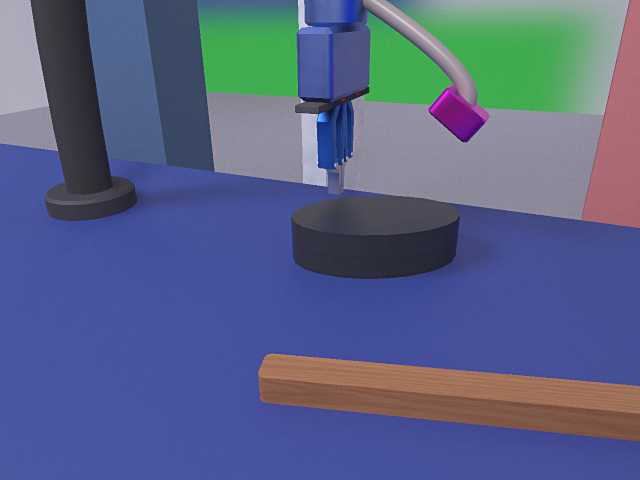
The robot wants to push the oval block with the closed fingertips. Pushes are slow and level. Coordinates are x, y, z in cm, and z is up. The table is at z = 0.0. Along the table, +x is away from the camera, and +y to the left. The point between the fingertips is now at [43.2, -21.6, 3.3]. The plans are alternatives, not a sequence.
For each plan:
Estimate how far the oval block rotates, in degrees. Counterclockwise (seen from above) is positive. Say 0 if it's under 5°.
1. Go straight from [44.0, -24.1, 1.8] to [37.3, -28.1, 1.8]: -39
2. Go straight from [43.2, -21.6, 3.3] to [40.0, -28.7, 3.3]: -11
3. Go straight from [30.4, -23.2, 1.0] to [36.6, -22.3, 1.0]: -34
